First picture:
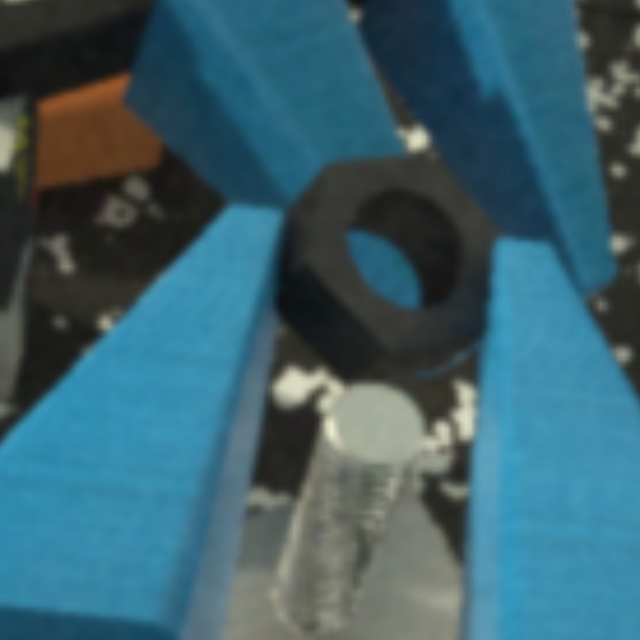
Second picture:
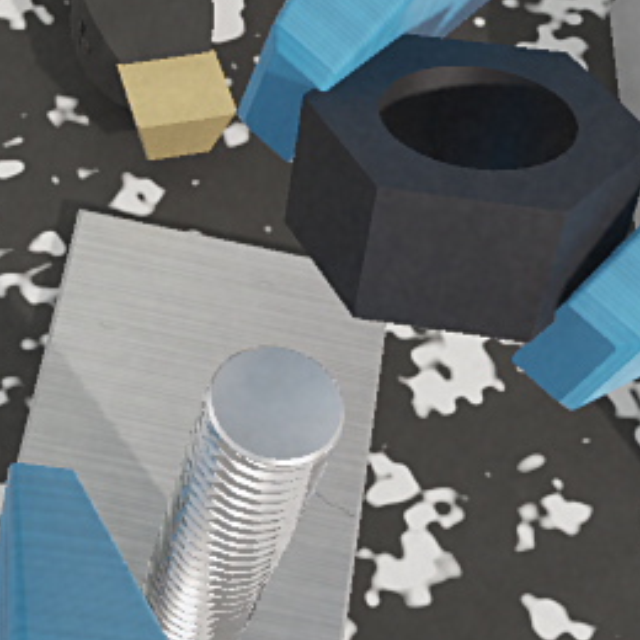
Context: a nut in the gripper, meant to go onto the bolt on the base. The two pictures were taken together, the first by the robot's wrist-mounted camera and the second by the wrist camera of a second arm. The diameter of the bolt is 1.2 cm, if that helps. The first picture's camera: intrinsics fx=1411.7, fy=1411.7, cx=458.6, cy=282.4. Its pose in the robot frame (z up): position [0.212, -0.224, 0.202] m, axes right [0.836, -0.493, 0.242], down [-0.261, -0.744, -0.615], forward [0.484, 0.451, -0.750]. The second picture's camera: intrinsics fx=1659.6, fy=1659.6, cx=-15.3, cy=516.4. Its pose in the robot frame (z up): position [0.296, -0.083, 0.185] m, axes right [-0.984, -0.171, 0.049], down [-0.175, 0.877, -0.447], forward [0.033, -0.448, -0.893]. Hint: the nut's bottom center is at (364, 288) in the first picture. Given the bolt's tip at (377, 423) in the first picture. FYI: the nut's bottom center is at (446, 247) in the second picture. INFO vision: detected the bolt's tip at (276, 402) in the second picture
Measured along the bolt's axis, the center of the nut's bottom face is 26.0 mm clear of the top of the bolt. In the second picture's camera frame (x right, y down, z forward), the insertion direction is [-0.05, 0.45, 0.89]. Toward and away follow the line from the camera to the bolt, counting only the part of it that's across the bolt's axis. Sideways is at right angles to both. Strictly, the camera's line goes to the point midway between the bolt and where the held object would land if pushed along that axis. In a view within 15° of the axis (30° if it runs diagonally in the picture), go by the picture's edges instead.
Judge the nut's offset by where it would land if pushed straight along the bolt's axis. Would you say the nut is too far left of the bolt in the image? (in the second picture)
No
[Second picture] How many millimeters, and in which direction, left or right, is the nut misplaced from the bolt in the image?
7 mm, right
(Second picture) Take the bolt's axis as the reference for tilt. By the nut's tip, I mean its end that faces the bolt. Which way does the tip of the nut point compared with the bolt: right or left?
Right
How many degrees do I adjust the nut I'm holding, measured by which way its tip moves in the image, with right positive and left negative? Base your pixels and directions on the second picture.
-11°
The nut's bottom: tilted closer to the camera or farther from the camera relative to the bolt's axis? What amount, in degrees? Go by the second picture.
closer, 16°
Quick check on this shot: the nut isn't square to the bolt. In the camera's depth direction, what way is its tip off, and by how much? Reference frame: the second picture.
Toward the camera, 16°
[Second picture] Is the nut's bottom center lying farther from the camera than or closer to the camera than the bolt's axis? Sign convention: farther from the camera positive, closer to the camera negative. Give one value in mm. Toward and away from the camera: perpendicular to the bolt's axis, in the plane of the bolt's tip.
0
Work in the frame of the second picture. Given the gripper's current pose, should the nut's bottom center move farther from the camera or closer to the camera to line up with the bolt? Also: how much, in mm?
0 mm
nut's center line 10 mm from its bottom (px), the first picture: (408, 248)
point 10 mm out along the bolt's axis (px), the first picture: (395, 374)
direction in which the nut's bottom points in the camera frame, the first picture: [-0.47, 0.38, 0.80]
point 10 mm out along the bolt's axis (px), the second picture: (303, 336)
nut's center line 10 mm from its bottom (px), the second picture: (476, 118)
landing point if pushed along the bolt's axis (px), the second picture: (352, 435)
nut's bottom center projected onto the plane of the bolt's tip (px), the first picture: (320, 428)
